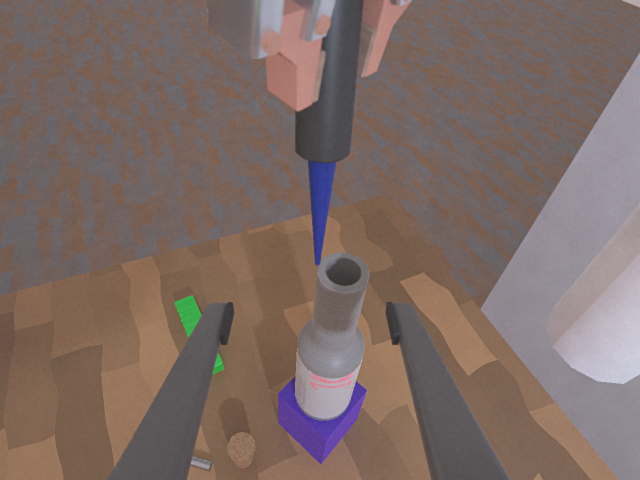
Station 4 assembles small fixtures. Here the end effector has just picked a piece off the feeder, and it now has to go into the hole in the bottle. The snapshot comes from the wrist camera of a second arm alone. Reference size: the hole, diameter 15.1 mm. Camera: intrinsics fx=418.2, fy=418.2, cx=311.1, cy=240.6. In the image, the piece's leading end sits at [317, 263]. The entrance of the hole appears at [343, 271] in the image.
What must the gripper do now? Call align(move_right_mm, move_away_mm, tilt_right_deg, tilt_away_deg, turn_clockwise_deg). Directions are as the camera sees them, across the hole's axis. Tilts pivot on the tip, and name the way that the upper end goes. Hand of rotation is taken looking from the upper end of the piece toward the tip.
align(10.8, 4.7, 3, -11, 0)

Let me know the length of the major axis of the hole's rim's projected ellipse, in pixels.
36 px

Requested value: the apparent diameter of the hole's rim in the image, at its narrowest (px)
28 px

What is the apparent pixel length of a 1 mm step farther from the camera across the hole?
1.9

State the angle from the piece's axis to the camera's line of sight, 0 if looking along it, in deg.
50 degrees

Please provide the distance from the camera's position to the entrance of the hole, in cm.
17.5 cm

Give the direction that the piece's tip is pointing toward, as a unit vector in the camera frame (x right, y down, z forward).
[-0.03, 0.80, 0.60]

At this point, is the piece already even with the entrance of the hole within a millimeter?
no

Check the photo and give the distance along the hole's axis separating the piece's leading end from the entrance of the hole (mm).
8 mm

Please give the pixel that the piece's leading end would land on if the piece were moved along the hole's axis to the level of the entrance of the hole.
[316, 276]
